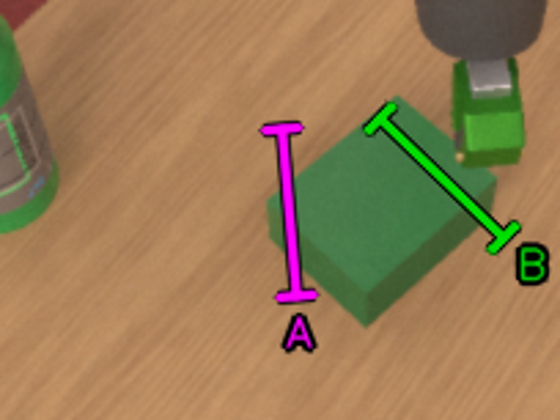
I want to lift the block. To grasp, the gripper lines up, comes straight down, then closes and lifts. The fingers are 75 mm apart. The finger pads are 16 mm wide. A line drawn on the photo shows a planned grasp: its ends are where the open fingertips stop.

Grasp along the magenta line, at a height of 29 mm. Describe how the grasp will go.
It slips out as the fingers close.
